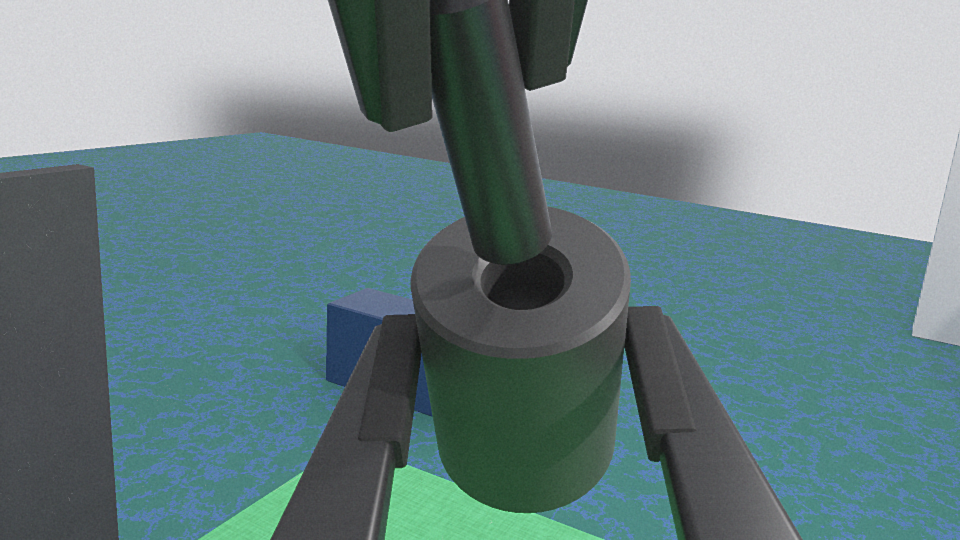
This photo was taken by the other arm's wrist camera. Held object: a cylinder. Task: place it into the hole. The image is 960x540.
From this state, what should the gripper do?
Swing the cylinder's tail end 8 degrees right and 3 degrees to the near side, pivoting on its tip. Move the cylinder 1.3 mm right and 1.2 mm to the near side. Then slide it straight in.

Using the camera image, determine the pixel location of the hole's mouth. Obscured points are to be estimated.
[522, 273]

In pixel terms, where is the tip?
[513, 245]

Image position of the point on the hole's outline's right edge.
[564, 272]

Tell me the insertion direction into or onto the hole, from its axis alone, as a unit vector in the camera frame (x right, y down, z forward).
[0.05, 0.74, 0.67]

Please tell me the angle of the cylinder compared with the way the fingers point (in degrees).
14 degrees

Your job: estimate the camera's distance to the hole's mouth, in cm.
13.8 cm

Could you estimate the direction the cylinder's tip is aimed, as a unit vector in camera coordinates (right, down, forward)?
[0.20, 0.76, 0.62]

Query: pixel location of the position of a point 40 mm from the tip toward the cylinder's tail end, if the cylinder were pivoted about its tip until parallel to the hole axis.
[504, 31]

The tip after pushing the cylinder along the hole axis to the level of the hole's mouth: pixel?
[514, 269]

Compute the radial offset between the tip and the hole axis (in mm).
1.8 mm
